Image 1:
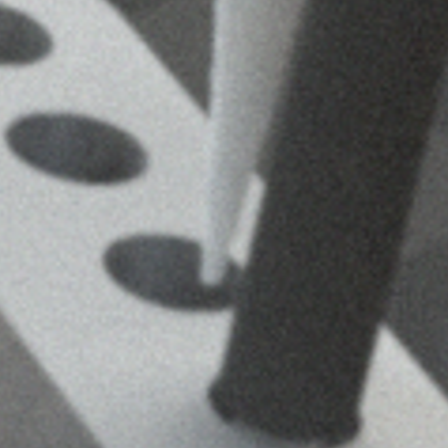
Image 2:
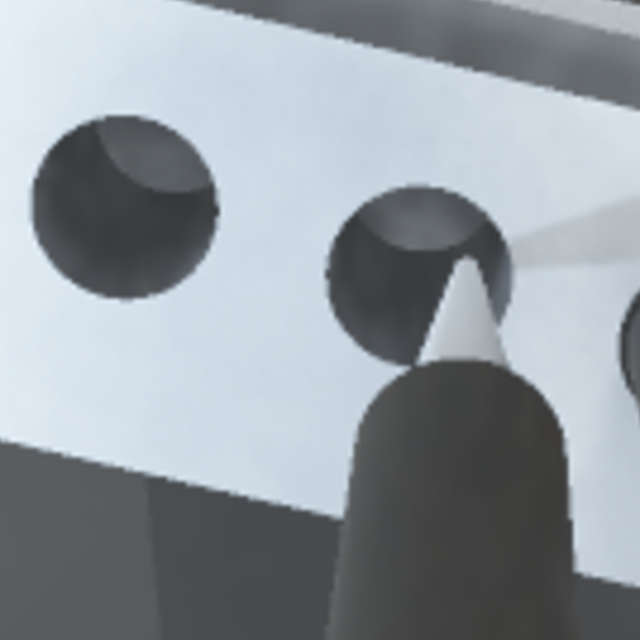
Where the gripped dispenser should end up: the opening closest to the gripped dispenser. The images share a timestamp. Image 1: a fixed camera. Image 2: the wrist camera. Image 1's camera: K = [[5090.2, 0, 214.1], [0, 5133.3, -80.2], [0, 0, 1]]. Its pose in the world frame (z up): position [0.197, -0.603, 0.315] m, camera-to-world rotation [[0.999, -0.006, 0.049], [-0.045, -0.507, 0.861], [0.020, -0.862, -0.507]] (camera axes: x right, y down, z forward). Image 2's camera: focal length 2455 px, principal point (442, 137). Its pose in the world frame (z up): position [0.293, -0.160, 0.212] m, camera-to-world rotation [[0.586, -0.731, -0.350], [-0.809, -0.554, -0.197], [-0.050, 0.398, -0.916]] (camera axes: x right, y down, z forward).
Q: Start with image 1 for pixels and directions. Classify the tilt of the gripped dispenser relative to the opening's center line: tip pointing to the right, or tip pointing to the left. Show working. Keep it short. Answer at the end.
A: Tip at (211, 279)
20 mm back along its center line: (243, 94)
If it were straight, that would be at (255, 94)
The difference has a component of 11.7 px to the left
At about 10.75 px/mm, that's 11.7 / 10.75 = 1.1 mm
Its rear end leans asin(1.1 / 20) = 3° that way, so its tip points to the right
Answer: right
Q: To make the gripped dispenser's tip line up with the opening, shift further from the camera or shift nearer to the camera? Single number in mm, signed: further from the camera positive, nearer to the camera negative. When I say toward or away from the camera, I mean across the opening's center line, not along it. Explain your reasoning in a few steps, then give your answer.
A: Image 1: tip at (211, 279), opening at (177, 272)
Image 2: tip at (466, 269), opening at (419, 277)
Let g be the gap along the axis, d the offset away from image 1's camera, and s the offset to the right in image 1
s ≈ 3.3 mm
In image 1 it looks 0.1 mm out along the axis: 0.88 g + 0.48 d = 0.1
In image 2 it looks -0.8 mm out along the axis: 0.26 g - 0.66 d - 0.7 s = -0.8
Solving: g = 1.1 mm, d = -1.8 mm
Answer: 1.8
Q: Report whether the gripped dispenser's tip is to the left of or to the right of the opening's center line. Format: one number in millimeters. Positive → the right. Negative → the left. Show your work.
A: Tip at (211, 279), opening at (177, 272)
Gap along the axis ≈ 1.1 mm
Pushed straight in, it lands at (208, 290)
Its miss has a component of 34.7 px to the right
Scale that way ≈ 10.53 px/mm
Offset = 34.7 / 10.53 = 3.3 mm
Answer: 3.3
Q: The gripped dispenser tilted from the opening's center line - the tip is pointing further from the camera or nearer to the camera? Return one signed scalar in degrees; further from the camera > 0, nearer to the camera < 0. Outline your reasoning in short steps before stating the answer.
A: Tip at (211, 279)
20 mm back along its center line: (243, 94)
If it were straight, that would be at (255, 94)
The difference has a component of 2.8 px nearer to the camera
At about 4.84 px/mm, that's 2.8 / 4.84 = 0.6 mm
Its rear end leans asin(0.6 / 20) = 2° that way, so its tip points further from the camera
Answer: 2
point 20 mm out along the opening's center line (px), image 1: (220, 88)
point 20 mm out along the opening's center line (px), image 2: (416, 353)
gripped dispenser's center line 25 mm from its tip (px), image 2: (462, 386)
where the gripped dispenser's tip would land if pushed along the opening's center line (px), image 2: (466, 265)
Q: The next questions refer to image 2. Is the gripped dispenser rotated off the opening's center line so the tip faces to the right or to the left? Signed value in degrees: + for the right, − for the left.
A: 1
